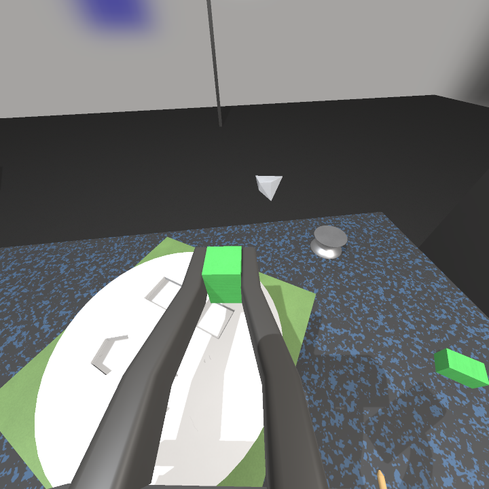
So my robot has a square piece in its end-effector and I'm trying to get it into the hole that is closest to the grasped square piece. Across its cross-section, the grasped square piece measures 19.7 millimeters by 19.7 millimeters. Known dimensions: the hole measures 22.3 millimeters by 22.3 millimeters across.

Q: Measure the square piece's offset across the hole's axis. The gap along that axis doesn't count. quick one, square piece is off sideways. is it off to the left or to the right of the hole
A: to the right

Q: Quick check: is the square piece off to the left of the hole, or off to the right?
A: It's off to the right.

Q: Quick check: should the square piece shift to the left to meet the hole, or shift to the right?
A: It should shift to the left.

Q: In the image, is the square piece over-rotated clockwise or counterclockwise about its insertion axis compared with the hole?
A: counterclockwise

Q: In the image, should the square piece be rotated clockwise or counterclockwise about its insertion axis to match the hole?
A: clockwise

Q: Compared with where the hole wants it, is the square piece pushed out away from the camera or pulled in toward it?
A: Pushed out

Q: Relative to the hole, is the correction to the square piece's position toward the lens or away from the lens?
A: Toward the lens

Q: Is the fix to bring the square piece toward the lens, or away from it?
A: Toward the lens, 3 mm.
